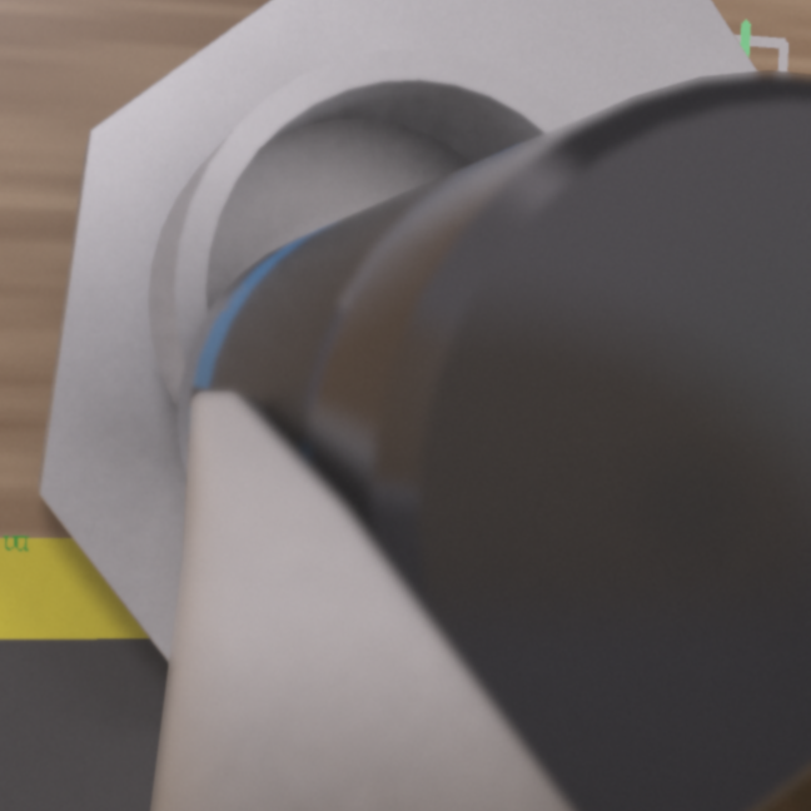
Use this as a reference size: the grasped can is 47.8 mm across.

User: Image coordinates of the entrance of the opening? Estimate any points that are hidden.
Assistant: [415, 293]
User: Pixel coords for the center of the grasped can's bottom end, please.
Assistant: [359, 414]
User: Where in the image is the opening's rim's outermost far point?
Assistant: [614, 295]
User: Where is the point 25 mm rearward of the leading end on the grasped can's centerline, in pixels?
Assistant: [418, 425]
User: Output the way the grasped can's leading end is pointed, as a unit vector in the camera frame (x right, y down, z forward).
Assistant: [-0.16, -0.04, 0.99]
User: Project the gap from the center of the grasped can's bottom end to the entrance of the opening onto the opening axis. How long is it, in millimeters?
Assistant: 7.3 mm
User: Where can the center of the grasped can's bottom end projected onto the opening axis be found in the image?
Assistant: [432, 291]
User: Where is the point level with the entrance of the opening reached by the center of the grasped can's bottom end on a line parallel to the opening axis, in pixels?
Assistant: [345, 412]
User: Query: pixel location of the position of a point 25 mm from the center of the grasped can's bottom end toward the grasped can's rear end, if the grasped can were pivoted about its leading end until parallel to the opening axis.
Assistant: [418, 425]
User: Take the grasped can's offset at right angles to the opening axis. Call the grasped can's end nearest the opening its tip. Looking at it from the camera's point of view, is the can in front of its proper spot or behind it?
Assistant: front
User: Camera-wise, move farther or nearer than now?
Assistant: Farther
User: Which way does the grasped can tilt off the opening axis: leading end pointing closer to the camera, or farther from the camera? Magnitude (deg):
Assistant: 0°
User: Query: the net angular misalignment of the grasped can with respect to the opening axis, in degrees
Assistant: 0
